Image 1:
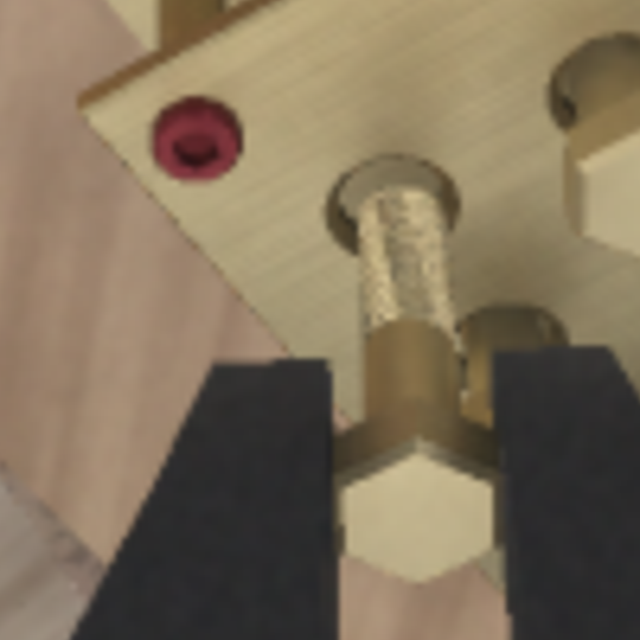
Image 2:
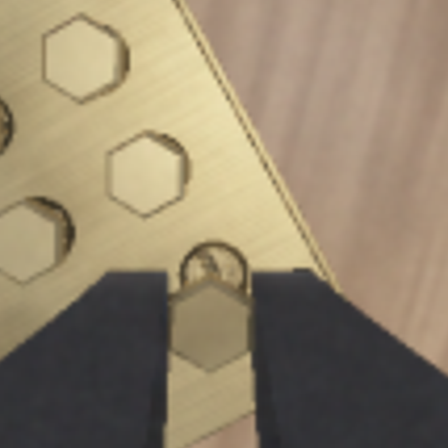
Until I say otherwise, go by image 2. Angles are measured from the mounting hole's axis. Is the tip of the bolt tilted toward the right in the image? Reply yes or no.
no
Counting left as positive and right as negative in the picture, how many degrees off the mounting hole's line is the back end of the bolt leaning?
-4°
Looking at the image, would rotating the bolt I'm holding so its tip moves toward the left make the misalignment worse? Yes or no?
Yes
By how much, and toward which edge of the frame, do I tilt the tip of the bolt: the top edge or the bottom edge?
4° toward the bottom edge
